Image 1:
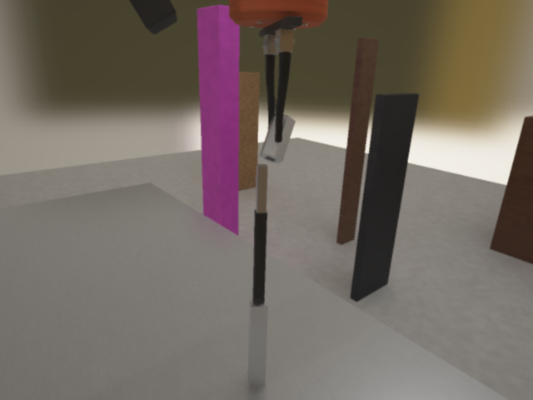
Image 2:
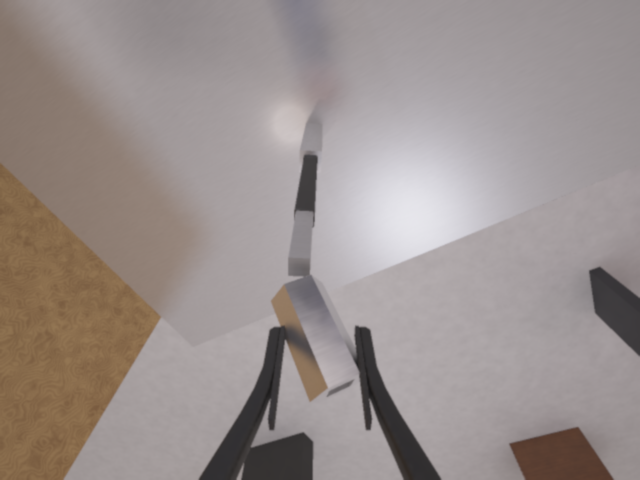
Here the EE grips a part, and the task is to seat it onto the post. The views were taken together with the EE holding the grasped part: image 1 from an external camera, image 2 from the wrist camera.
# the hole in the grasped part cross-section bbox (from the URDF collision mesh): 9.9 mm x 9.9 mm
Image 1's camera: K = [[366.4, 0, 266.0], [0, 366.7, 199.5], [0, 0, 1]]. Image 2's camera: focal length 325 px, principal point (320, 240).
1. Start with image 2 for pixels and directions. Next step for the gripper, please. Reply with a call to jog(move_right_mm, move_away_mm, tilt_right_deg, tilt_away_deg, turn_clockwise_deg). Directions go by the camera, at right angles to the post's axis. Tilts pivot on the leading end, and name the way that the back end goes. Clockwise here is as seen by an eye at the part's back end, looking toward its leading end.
jog(-0.2, -7.8, -27, -21, 3)

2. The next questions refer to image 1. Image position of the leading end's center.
(270, 159)

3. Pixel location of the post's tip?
(262, 165)

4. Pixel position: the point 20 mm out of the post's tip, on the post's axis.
(262, 143)

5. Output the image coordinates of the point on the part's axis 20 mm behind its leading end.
(277, 139)

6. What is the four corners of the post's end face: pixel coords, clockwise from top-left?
(256, 164), (266, 164), (267, 166), (257, 166)

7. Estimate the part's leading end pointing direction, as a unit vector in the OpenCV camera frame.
[-0.31, 0.94, -0.17]

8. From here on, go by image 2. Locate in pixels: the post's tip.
(299, 267)

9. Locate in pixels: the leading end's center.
(296, 291)

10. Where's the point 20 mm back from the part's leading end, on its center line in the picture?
(316, 334)

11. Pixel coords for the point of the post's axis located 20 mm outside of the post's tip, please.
(295, 298)

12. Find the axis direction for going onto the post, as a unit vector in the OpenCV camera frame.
[0.01, -0.51, 0.86]

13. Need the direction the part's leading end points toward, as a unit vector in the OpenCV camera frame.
[-0.41, -0.74, 0.53]

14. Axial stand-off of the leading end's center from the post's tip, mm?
6.1 mm

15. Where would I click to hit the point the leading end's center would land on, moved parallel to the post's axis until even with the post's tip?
(297, 282)

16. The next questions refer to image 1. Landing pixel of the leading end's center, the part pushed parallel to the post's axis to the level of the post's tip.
(270, 165)
